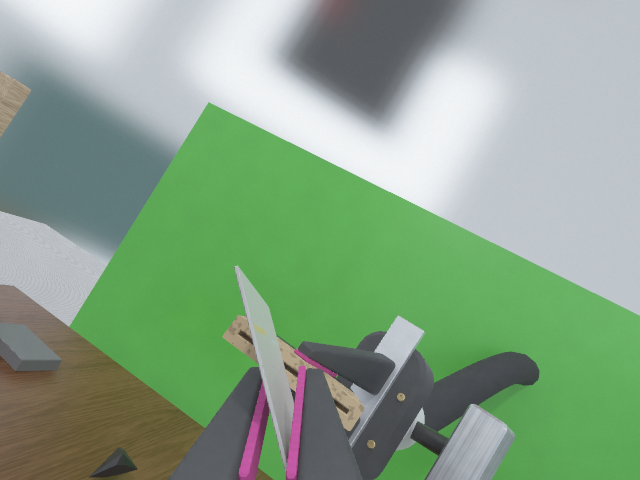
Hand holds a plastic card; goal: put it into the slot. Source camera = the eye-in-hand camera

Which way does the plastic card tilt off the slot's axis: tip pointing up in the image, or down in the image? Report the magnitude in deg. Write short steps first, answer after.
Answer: Tip at (284,372)
50 mm back along its center line: (277,378)
If it were straight, that would be at (276,390)
The difference has a component of 11.6 px up in the image
At about 3.62 px/mm, that's 11.6 / 3.62 = 3.2 mm
Its tail end leans asin(3.2 / 50) = 4° that way, so its tip points down in the image
Answer: 4° down
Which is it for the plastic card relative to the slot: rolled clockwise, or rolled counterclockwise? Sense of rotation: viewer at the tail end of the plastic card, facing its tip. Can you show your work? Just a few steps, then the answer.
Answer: Across its tip, its midline runs from (268,310) to (302,438)
Matched to the slot, that would run from (234,334) to (337,411)
So it's rolled about 38° clockwise
Answer: clockwise
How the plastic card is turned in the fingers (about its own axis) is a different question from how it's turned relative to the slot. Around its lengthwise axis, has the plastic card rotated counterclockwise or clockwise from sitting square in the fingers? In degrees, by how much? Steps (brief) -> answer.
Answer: Across its tip, its midline runs from (268,310) to (302,438)
Square in the fingers, that would run from (287,308) to (281,441)
So it's rolled about 18° counterclockwise
Answer: 18° counterclockwise
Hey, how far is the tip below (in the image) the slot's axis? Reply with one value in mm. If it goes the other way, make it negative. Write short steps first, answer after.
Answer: Tip at (284,372), slot at (292,371)
Gap along the axis ≈ 3.3 mm
Pushed straight in, it lands at (285,371)
Its miss has a component of 0.4 px up in the image
Scale that way ≈ 2.54 px/mm
Offset = 0.4 / 2.54 = 0.2 mm
Answer: -0.2
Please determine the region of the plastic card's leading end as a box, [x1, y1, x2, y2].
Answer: [267, 310, 303, 439]
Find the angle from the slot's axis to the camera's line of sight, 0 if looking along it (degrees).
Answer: 6
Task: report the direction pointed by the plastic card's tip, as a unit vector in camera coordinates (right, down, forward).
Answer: [-0.03, 0.26, 0.97]
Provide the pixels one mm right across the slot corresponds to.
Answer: 2.4
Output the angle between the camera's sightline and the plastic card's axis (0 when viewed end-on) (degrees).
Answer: 3
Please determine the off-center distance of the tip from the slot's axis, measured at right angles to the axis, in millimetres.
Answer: 3.1
